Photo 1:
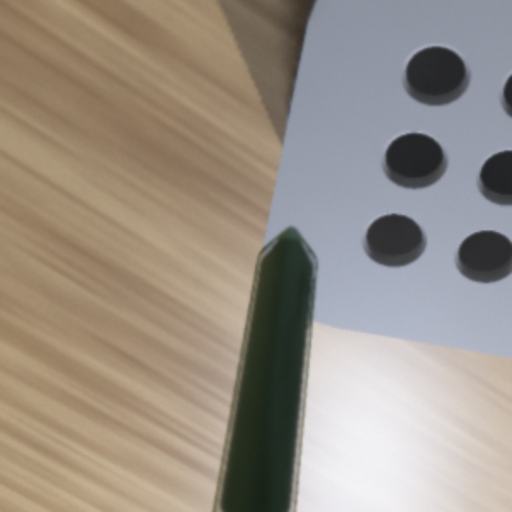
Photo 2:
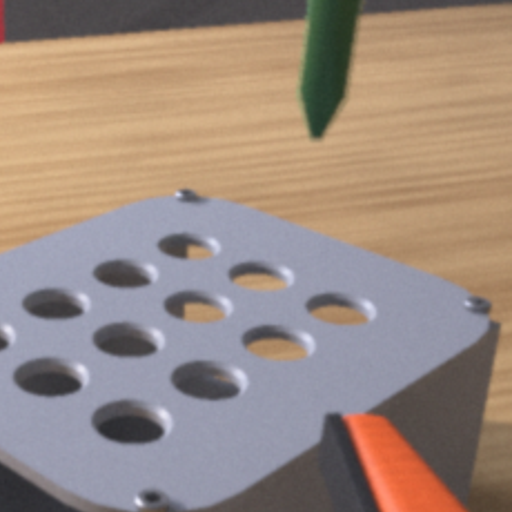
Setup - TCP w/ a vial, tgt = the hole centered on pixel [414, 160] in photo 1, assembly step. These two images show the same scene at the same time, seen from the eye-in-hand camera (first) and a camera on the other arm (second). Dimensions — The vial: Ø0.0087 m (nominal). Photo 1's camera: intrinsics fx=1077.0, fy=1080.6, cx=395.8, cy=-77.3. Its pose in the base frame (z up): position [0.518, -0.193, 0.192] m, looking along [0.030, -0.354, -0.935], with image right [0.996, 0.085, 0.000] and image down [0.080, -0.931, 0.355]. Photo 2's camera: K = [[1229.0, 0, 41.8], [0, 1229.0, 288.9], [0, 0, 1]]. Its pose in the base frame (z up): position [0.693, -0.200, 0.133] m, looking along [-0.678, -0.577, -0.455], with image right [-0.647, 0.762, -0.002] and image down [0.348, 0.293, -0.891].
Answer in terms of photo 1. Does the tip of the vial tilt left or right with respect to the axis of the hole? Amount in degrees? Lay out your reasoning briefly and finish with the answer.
Tip at [291, 232]
30 mm back along its center line: [272, 377]
If it were straight, that would be at [268, 386]
The difference has a component of 3.1 px right
At about 8.25 px/mm, that's 3.1 / 8.25 = 0.4 mm
Its back end leans asin(0.4 / 30) = 1° that way, so its tip points left
=> Left, 1°
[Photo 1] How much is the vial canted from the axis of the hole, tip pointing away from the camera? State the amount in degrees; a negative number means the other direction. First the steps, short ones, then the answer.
If it were straight, the vial would be seen about 37° from end-on
It's seen about 34° from end-on
Its back end leans 37 - 34 = 3° towards the camera, so its tip points away from the camera
=> +3
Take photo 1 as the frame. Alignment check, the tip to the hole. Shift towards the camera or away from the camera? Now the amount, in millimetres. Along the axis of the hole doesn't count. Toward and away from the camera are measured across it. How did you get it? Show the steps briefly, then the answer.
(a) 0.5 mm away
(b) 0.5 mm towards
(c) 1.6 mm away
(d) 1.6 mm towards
Photo 1: tip at [291, 232], hole at [414, 160]
Photo 2: tip at [315, 140], hole at [260, 275]
Let g be the gap along the axis, d the offset away from photo 1's camera, and s the offset to the right in photo 1
s ≈ -18.4 mm
In photo 1 it looks 9.9 mm out along the axis: 0.55 g + 0.83 d + 0.08 s = 9.9
In photo 2 it looks 23.9 mm out along the axis: 0.9 g + 0.21 d - 0.39 s = 23.9
Solving: g = 18.2 mm, d = 1.6 mm
=> d
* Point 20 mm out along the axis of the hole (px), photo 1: [416, 237]
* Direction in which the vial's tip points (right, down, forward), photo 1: [-0.02, -0.31, 0.95]
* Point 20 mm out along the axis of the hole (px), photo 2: [270, 163]
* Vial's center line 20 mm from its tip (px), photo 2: [332, 26]
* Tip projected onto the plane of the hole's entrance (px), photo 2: [305, 237]
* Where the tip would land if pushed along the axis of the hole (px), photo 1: [301, 162]
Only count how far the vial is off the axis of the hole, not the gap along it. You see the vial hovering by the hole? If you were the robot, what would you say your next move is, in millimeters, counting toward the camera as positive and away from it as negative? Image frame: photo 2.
+17.2 mm
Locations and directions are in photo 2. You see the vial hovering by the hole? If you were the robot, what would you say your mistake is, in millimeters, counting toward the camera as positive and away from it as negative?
-17.2 mm
